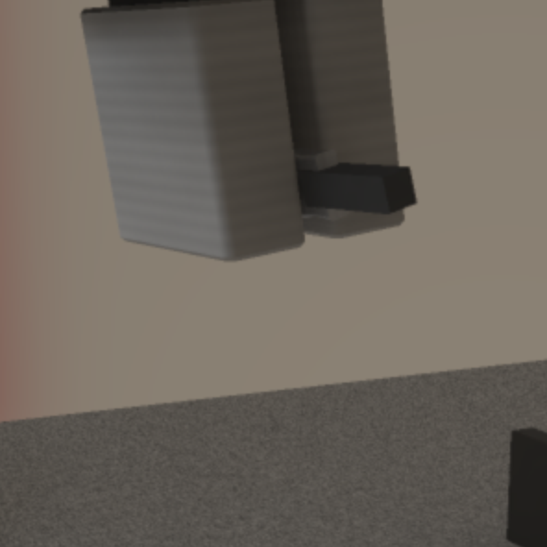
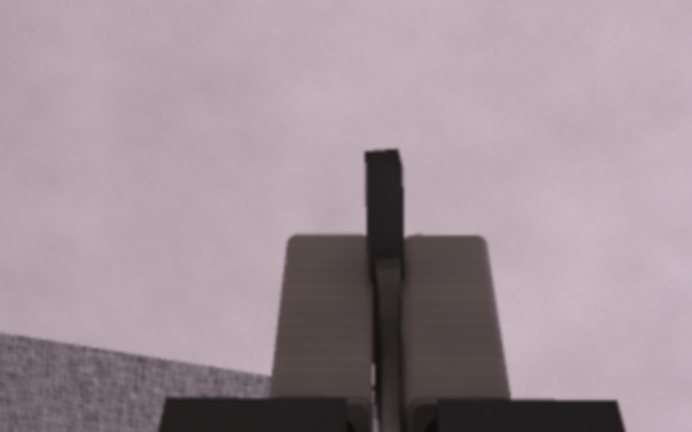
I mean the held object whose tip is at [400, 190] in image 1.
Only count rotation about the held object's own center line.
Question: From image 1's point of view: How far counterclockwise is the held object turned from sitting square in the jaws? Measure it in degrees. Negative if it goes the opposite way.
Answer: 7.0
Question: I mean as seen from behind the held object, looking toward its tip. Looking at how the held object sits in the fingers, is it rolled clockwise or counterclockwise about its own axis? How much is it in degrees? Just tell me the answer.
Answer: clockwise, 7.0°
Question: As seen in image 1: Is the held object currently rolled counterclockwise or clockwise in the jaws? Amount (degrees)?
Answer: counterclockwise, 7.0°
